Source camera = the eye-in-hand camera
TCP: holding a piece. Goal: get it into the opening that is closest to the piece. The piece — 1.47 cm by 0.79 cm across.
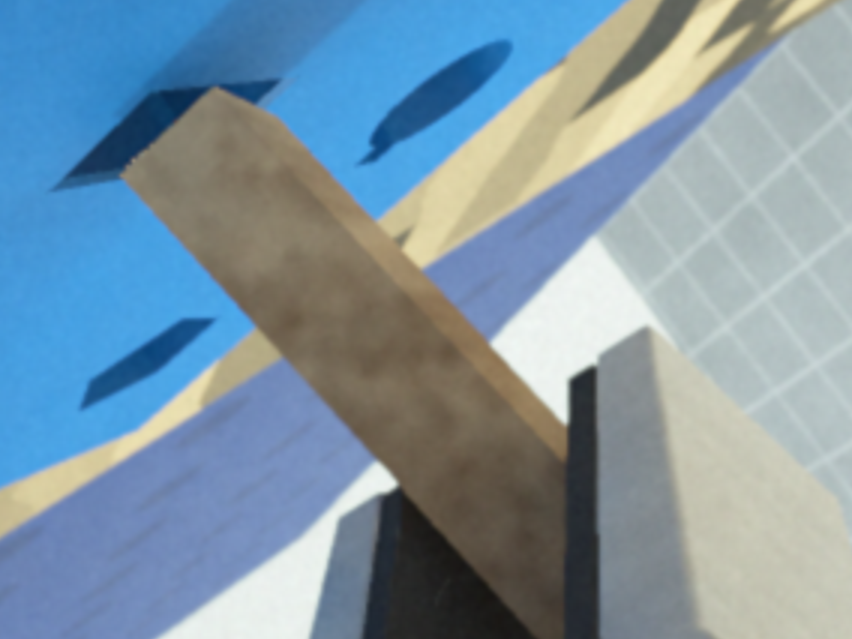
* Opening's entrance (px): (180, 131)
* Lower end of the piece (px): (202, 142)
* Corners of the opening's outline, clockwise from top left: (57, 186), (150, 96), (290, 82), (206, 161)
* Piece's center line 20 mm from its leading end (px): (406, 363)
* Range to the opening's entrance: 11.0 cm
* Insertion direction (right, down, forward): [-0.60, -0.78, 0.21]
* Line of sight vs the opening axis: 72 degrees
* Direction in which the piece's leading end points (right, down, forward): [-0.70, -0.70, 0.18]
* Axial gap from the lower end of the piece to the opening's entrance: 2 mm
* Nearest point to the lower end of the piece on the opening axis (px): (199, 158)
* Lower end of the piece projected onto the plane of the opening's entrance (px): (183, 114)
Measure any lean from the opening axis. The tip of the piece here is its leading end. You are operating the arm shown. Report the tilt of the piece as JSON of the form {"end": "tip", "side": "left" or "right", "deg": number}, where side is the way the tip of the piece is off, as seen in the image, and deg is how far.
{"end": "tip", "side": "left", "deg": 8}
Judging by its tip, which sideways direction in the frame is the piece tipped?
Left
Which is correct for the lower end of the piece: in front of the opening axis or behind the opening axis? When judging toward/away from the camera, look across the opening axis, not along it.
In front
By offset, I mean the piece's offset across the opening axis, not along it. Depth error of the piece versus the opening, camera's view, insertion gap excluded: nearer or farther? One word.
nearer
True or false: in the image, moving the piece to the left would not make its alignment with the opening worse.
True
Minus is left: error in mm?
1 mm
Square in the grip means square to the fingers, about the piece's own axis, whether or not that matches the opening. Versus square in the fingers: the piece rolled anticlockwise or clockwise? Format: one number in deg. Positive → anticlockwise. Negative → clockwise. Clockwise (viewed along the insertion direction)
-22
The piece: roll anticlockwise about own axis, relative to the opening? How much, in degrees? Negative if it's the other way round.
-21
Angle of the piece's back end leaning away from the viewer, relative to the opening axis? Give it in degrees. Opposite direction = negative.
0
